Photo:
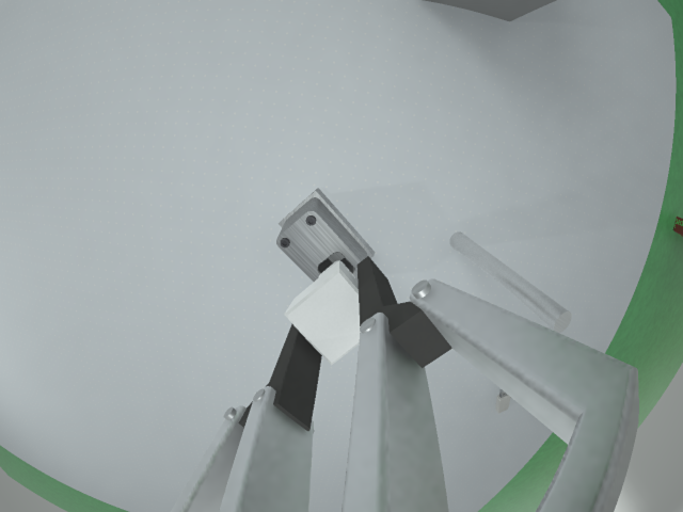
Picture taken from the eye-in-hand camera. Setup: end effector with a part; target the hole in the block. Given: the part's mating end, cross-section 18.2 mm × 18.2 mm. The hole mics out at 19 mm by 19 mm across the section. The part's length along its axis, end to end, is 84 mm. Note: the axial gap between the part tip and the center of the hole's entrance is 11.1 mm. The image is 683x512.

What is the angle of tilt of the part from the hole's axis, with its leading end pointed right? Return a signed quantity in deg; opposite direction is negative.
+0.8

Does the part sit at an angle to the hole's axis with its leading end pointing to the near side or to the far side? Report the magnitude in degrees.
Far side, 19.1°

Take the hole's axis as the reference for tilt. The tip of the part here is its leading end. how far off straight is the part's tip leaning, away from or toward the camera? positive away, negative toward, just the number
+19.1°

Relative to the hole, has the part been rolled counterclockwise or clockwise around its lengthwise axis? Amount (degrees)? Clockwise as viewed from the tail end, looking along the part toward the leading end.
0.0°
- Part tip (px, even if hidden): [337, 278]
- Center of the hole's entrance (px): [336, 269]
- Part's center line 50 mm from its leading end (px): [336, 297]
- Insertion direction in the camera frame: [-0.02, -0.41, 0.91]
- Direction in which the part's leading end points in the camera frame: [0.00, -0.09, 1.00]
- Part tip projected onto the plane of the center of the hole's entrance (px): [337, 270]
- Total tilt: 19.1°
